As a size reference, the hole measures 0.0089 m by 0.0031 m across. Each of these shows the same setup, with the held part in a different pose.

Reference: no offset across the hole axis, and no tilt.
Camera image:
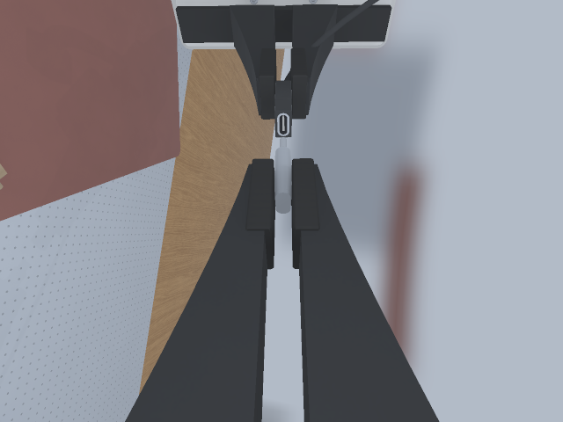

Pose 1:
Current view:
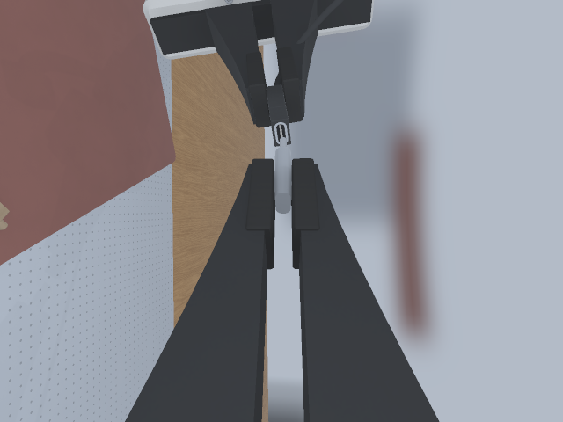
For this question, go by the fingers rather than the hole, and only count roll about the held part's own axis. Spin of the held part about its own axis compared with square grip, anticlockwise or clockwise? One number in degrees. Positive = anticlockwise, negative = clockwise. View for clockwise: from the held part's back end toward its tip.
0.0
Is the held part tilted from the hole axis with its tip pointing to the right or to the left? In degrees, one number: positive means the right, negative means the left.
+5.7
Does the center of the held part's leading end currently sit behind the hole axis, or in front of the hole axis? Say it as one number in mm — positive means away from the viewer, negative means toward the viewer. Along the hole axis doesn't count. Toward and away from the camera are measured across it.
-0.1
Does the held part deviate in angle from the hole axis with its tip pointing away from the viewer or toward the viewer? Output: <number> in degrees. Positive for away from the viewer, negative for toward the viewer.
+3.3
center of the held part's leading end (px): [283, 146]
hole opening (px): [281, 133]

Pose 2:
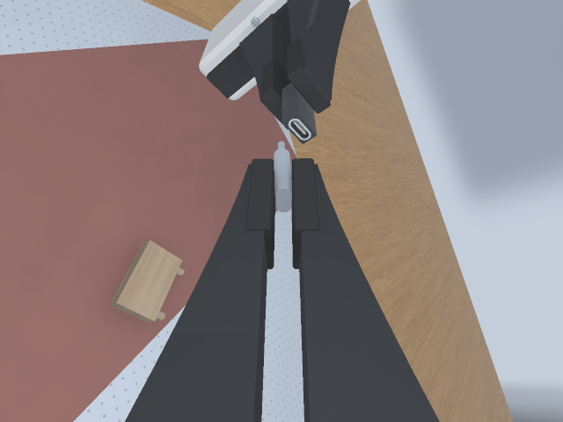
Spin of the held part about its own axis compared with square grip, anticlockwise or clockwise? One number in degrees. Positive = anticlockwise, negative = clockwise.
+1.1
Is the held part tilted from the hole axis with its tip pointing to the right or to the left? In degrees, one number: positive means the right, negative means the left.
-1.9
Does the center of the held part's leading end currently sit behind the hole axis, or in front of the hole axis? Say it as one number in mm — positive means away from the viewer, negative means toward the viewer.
+6.8
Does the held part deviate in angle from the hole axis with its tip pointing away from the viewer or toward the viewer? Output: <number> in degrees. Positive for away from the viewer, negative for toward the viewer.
+6.1
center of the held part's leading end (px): [281, 150]
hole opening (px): [299, 129]
